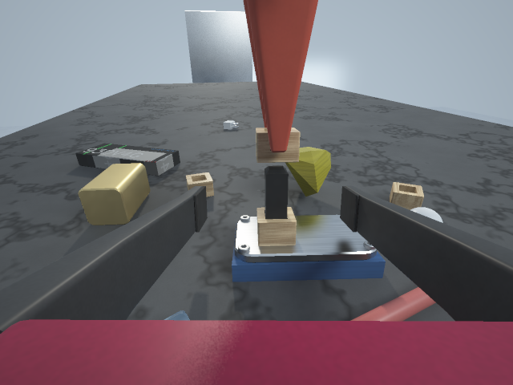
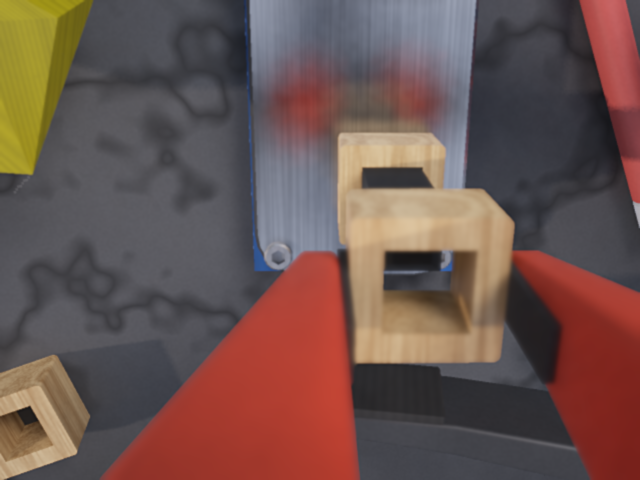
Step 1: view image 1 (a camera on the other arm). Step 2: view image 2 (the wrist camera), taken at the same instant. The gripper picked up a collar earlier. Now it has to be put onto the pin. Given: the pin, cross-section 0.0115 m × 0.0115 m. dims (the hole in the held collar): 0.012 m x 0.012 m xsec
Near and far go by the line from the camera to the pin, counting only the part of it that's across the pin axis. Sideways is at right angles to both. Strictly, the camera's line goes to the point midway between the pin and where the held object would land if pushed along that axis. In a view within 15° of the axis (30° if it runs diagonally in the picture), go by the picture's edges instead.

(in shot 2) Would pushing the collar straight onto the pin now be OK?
Yes. It's lined up and straight, so push it straight on.
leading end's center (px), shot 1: (276, 158)
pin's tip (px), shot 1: (276, 167)
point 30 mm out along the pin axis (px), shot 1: (276, 107)
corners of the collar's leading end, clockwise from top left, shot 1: (256, 154), (292, 153), (299, 162), (256, 163)
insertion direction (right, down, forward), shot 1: [0.01, 0.94, 0.34]
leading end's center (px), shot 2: (413, 254)
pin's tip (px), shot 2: (408, 242)
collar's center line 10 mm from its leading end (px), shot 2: (423, 280)
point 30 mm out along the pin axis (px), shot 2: (442, 331)
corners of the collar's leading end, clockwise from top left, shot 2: (346, 188), (486, 188), (475, 314), (344, 315)
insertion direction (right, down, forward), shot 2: [0.00, -0.33, 0.95]
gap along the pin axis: 5.1 mm
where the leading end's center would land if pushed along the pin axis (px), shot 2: (408, 242)
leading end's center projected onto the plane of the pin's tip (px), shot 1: (276, 167)
